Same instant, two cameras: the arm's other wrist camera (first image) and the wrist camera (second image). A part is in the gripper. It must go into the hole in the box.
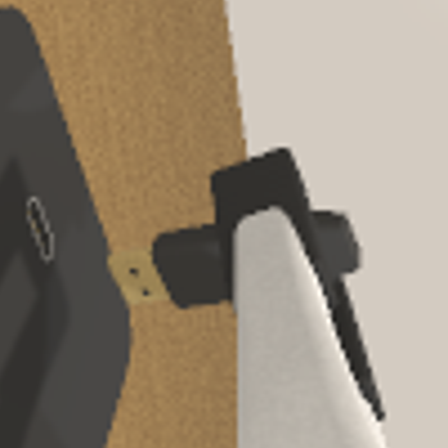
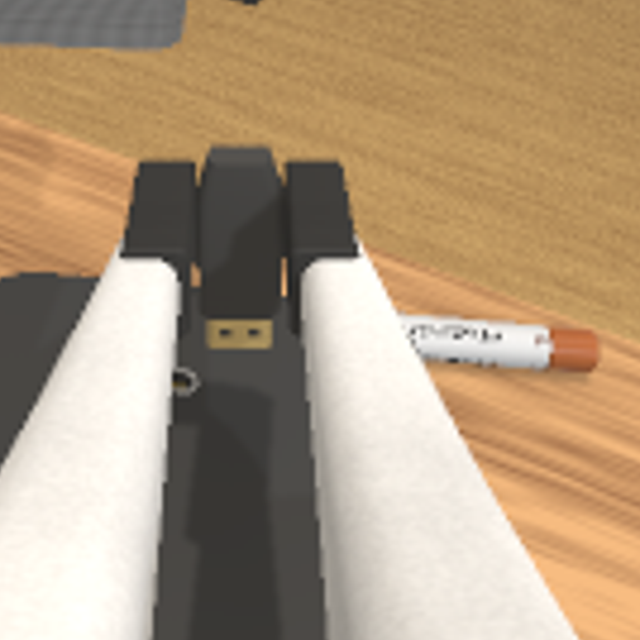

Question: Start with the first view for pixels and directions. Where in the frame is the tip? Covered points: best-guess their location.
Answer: (119, 279)
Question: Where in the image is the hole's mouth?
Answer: (40, 229)
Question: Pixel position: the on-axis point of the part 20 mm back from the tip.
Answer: (261, 256)
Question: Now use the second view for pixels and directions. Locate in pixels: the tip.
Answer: (239, 343)
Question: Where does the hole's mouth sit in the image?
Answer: (161, 380)
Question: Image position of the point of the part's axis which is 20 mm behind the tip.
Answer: (239, 229)
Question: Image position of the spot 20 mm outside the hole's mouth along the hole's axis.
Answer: (179, 271)
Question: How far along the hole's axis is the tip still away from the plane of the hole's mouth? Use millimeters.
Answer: 8 mm
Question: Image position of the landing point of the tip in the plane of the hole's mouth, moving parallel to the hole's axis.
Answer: (230, 386)
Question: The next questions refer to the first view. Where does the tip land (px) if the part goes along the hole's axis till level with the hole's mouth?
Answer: (61, 282)
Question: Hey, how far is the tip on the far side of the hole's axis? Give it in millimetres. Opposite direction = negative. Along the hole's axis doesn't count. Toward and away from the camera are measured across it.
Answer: 6
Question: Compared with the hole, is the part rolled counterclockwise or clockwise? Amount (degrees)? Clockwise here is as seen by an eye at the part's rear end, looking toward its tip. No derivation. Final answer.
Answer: 0°
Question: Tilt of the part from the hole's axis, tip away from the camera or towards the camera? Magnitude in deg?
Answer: 6° away
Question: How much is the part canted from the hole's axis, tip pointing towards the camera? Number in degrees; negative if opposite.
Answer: -6
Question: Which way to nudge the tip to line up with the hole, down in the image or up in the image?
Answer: up
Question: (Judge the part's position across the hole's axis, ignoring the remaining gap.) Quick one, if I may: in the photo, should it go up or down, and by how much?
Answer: Up, 7 mm
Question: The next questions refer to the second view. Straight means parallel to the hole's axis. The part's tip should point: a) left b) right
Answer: a
